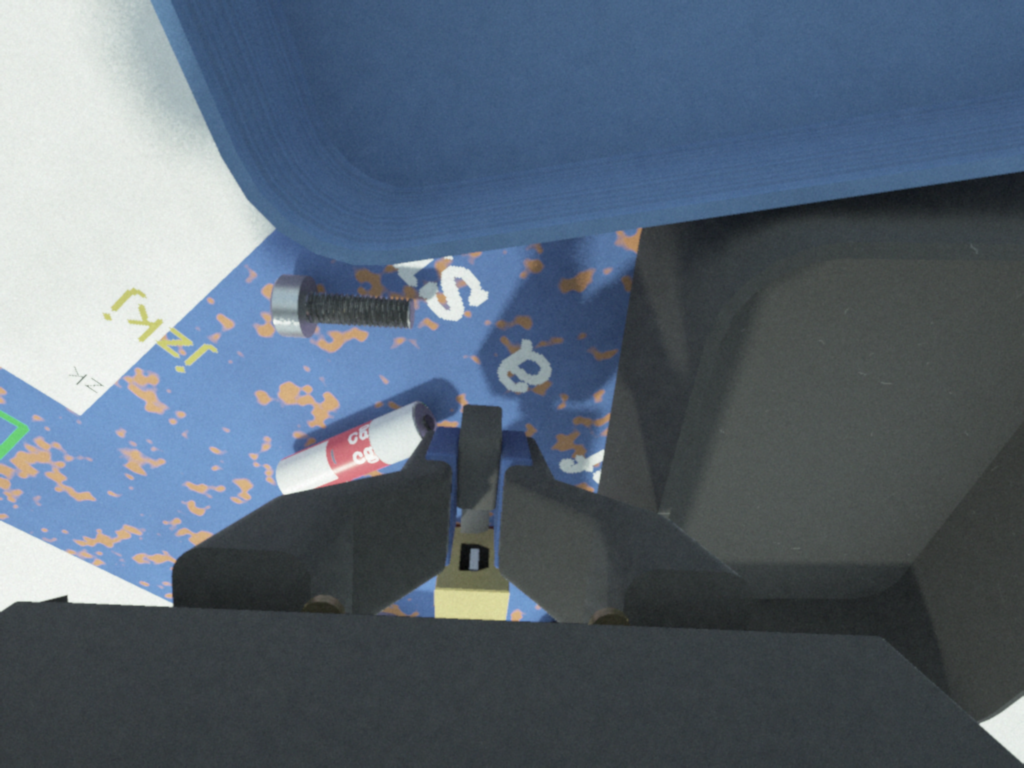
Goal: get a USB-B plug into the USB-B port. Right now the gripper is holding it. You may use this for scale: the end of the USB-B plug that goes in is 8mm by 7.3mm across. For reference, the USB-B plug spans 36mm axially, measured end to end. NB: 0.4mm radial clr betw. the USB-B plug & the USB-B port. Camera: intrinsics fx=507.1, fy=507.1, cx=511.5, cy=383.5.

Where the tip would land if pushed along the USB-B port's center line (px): x=473, y=539
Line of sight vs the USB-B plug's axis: 39°
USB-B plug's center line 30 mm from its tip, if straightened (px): x=480, y=440
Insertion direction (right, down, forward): [-0.09, 0.81, 0.58]
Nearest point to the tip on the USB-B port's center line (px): x=475, y=539
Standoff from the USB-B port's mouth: 7.6 mm
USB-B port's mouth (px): x=474, y=557
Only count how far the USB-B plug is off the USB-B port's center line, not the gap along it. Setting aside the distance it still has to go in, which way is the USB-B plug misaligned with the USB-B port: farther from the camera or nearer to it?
Farther
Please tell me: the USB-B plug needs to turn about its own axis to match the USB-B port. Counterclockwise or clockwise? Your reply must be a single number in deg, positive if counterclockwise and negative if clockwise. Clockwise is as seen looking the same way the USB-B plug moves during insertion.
0
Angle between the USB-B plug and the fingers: 65°
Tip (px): x=475, y=522
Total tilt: 0°
